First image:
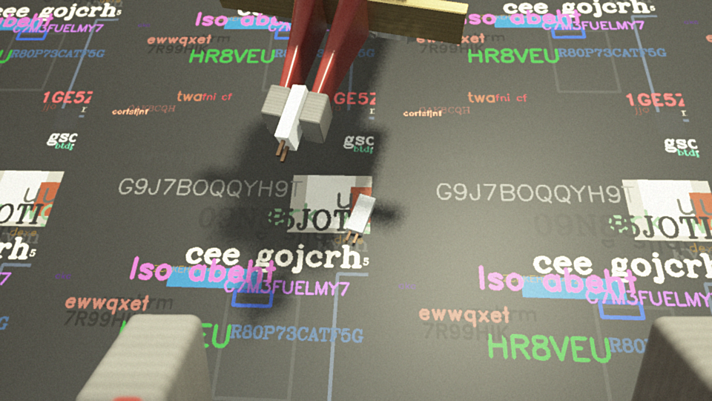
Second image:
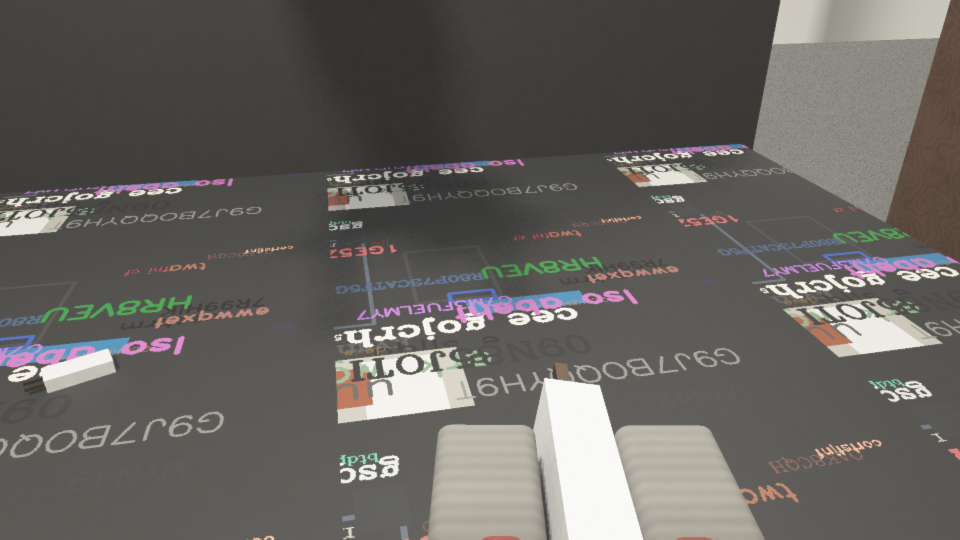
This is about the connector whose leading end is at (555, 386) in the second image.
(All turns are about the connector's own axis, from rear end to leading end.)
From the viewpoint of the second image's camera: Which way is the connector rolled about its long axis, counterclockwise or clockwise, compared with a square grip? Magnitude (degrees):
8.5° clockwise
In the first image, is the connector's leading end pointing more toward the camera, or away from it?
Toward
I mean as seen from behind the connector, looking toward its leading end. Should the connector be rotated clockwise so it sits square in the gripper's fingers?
No
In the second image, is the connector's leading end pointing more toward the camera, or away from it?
Away
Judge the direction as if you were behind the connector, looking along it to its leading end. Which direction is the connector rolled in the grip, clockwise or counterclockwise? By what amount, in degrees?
8.5° clockwise
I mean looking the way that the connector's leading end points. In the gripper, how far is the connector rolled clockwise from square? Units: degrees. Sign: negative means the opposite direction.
8.5
